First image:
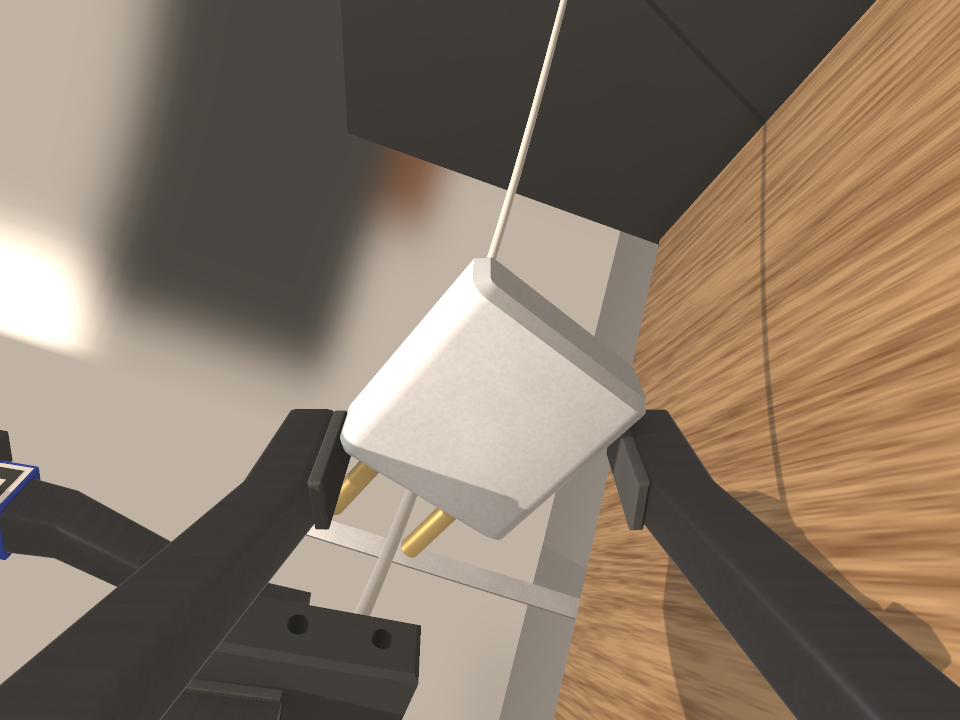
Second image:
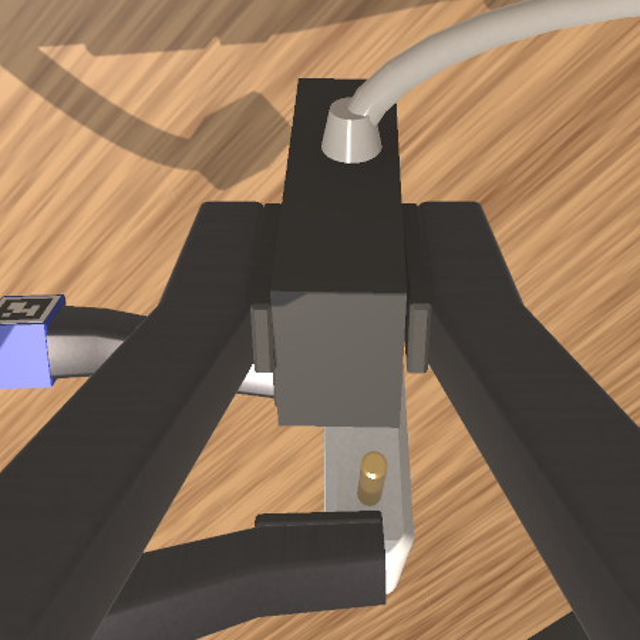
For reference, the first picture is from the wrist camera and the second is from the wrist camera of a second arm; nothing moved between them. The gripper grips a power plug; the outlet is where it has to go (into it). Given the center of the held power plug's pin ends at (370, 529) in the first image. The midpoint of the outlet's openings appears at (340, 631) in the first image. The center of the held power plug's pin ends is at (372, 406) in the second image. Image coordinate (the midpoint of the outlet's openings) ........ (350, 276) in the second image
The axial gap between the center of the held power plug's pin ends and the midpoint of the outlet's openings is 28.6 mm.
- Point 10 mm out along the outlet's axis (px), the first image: (350, 602)
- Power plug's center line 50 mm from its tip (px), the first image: (529, 368)
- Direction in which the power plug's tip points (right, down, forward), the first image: [-0.63, 0.67, 0.39]
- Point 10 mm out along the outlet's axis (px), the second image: (350, 324)
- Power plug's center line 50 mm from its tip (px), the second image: (360, 488)
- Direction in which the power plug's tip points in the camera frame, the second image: [0.02, -0.60, -0.80]
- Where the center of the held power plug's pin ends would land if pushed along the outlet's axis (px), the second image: (375, 278)
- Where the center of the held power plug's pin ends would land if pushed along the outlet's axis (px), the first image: (341, 617)
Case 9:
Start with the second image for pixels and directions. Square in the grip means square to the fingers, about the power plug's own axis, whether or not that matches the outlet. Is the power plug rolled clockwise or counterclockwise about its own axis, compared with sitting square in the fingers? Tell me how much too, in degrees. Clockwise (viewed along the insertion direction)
Clockwise, 1°
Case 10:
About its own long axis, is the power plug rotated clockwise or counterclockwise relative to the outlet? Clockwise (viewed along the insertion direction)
Clockwise
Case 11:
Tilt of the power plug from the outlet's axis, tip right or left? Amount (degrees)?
Right, 2°
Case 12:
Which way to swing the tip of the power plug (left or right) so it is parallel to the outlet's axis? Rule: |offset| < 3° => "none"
none
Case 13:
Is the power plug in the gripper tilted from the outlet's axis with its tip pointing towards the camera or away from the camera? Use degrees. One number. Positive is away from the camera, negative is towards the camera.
-20
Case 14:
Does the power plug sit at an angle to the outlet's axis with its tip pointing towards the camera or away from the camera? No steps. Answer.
Towards
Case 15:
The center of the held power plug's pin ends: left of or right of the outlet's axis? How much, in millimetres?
Right, 4 mm
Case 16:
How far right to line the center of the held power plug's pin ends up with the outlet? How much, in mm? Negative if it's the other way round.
-4
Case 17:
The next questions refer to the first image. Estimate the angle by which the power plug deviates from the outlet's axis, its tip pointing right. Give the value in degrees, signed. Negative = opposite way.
-20
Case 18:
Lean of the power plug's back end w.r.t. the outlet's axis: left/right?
Right
